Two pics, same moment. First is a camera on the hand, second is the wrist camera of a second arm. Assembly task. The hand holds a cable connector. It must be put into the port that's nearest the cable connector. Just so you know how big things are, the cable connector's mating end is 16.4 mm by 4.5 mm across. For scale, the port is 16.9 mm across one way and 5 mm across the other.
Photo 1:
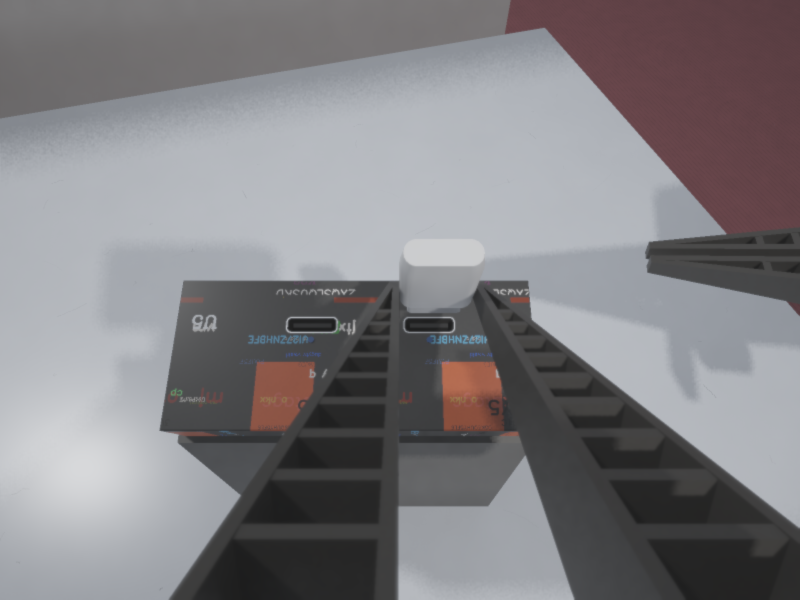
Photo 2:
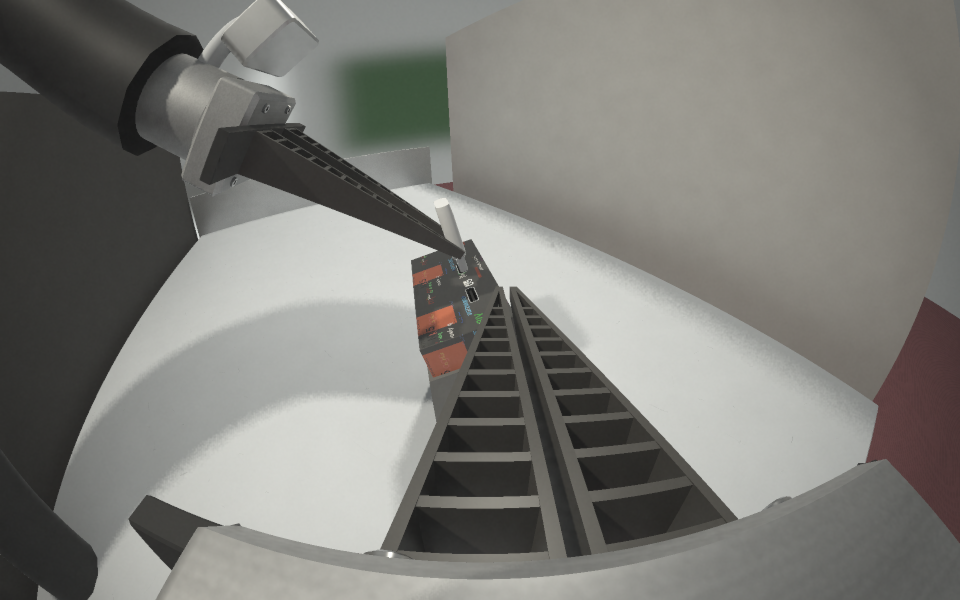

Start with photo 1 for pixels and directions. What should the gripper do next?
It's lined up and straight, so push it straight in.
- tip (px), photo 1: (433, 306)
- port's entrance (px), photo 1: (429, 324)
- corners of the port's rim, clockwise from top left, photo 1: (404, 318), (453, 318), (454, 331), (404, 331)
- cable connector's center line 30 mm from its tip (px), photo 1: (441, 266)
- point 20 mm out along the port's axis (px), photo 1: (432, 305)
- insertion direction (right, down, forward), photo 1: [0.00, 0.34, 0.94]
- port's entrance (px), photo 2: (471, 294)
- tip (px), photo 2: (462, 265)
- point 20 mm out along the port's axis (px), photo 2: (461, 264)
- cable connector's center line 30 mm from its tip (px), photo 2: (445, 217)
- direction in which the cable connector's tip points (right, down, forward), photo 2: [0.27, 0.82, 0.51]
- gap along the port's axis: 19.5 mm
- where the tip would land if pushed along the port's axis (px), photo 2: (472, 294)
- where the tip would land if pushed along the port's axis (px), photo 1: (429, 324)

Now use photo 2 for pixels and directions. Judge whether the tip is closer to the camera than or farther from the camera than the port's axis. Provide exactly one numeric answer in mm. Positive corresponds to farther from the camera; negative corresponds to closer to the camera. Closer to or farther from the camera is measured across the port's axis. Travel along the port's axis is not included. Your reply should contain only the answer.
-0.2
